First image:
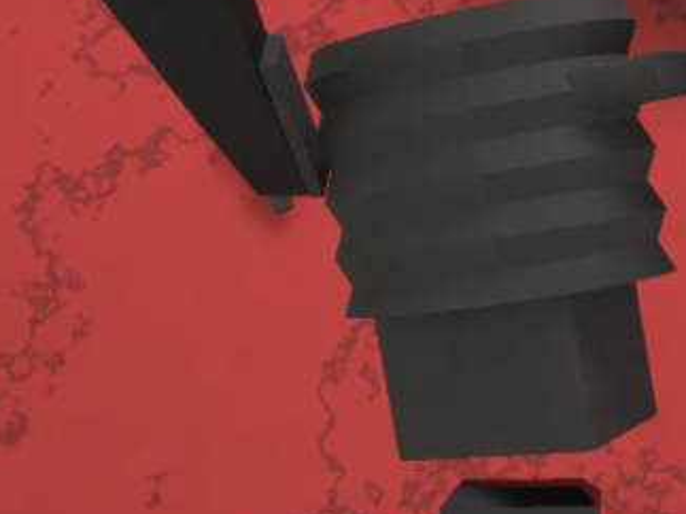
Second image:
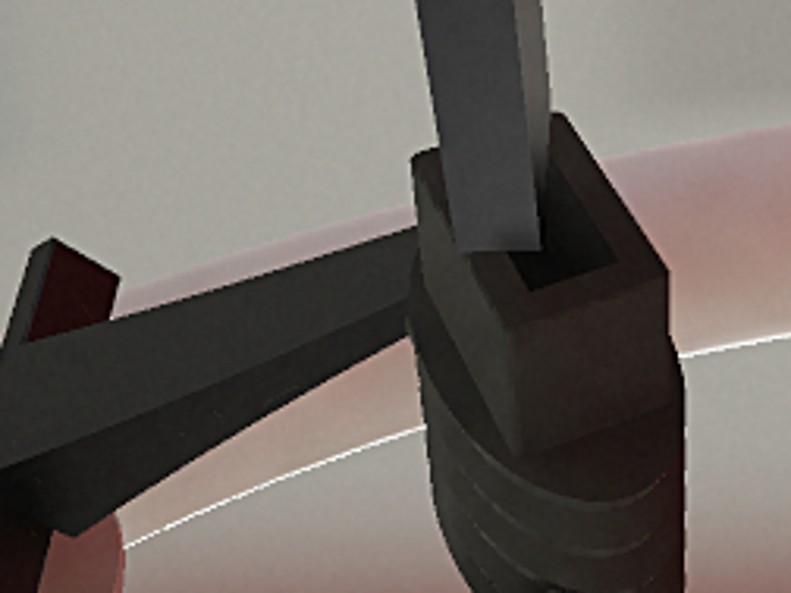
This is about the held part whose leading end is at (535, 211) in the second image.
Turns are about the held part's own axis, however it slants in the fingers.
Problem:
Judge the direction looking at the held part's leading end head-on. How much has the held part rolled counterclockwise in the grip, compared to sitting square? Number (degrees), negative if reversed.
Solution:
26
